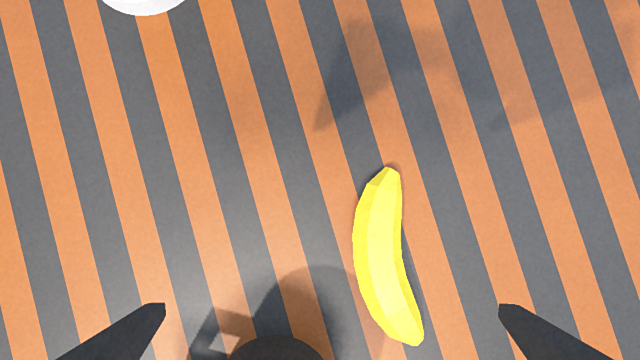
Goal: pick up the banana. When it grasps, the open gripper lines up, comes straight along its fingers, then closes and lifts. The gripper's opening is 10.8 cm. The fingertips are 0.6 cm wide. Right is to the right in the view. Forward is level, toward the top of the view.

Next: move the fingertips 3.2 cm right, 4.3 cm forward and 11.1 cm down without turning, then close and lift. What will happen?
The fingers miss it, and close on air.

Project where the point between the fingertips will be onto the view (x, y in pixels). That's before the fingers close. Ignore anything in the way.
[376, 190]

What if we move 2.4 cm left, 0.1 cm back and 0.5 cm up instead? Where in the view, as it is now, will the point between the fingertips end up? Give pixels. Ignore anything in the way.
[254, 315]
